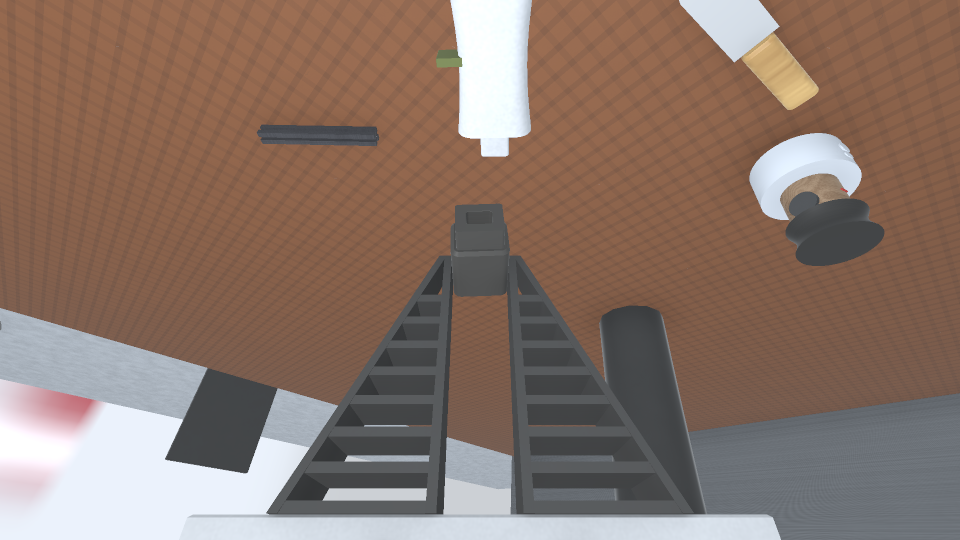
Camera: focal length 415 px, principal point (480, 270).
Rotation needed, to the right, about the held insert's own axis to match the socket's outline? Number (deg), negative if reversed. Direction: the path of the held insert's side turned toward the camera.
5
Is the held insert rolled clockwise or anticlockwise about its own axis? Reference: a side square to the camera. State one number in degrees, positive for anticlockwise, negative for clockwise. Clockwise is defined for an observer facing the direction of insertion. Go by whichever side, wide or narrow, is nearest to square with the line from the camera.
-2
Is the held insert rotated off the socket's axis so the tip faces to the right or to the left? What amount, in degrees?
Right, 3°
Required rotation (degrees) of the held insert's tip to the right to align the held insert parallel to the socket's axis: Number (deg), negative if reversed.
-3
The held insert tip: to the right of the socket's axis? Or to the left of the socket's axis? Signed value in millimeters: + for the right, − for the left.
3.5
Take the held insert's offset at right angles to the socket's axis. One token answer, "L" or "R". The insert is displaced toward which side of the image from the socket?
R
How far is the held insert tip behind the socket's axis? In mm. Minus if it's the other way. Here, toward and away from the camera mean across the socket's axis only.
-0.3
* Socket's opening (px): (479, 217)
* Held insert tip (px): (495, 151)
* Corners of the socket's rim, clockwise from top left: (465, 211), (492, 210), (493, 223), (466, 224)
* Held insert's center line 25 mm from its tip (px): (491, 21)
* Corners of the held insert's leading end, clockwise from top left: (481, 147), (508, 146), (508, 156), (481, 156)
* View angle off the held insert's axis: 59°
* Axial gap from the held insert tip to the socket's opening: 18.7 mm
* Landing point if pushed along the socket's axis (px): (493, 218)
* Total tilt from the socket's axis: 3°
